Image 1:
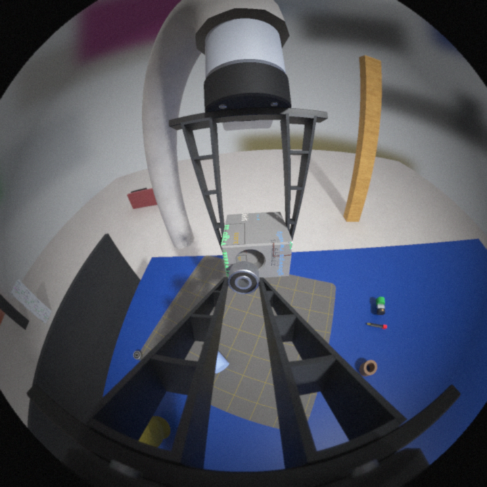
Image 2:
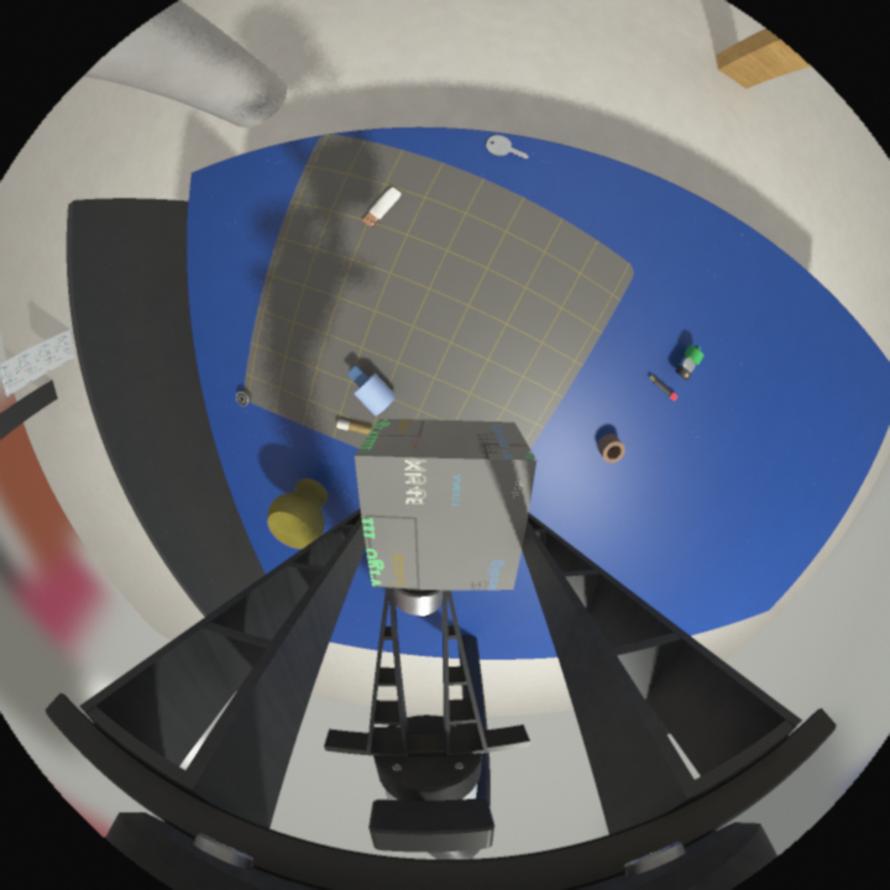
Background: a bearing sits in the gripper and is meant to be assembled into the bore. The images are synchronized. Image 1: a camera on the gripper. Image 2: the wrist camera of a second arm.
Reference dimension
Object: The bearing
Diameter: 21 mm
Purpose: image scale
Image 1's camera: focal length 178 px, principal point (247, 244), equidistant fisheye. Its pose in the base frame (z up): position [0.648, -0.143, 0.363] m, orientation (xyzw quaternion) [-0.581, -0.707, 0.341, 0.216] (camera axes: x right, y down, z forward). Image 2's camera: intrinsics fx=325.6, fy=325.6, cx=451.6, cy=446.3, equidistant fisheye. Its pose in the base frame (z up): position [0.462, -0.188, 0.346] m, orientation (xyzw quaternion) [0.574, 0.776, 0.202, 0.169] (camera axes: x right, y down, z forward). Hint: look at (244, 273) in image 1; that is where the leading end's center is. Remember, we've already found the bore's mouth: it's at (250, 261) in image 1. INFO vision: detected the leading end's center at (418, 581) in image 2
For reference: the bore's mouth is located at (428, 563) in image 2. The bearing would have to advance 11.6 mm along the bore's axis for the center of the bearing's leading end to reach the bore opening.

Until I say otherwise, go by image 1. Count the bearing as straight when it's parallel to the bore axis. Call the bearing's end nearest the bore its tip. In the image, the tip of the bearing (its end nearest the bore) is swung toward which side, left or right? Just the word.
right
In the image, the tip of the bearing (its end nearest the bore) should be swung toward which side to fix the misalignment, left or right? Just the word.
left
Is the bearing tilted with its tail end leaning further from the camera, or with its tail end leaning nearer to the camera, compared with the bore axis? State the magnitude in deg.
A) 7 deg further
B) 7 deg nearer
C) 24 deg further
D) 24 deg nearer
B
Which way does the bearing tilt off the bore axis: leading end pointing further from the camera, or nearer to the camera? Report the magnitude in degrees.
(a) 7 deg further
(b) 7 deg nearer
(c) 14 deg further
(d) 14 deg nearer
a
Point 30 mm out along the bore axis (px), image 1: (251, 292)
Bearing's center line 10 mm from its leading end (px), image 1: (243, 282)
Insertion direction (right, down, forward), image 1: [-0.01, -0.57, 0.82]
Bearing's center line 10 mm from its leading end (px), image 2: (418, 598)
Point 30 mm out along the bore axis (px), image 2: (429, 610)
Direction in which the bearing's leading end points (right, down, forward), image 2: [0.08, -0.96, -0.26]
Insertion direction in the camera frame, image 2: [0.03, -0.92, -0.38]
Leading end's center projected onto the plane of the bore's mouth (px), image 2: (417, 561)
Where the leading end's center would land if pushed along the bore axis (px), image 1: (244, 262)
